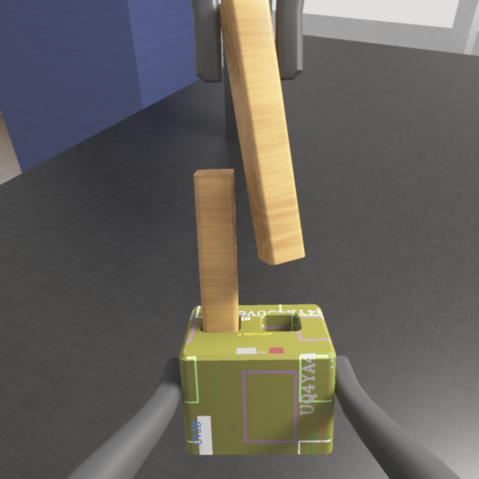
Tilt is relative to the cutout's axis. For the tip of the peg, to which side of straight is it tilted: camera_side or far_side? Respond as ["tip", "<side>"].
["tip", "camera_side"]
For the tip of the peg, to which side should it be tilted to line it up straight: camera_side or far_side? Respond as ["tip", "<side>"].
["tip", "far_side"]
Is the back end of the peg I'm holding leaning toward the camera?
No.
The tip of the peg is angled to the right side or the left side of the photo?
It is angled to the right side.
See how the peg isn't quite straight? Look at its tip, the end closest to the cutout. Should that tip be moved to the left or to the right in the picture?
Left
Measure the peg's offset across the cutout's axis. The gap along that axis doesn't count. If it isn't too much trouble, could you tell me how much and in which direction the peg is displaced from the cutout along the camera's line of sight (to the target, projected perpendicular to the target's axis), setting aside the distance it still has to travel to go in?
4.9 mm toward the camera
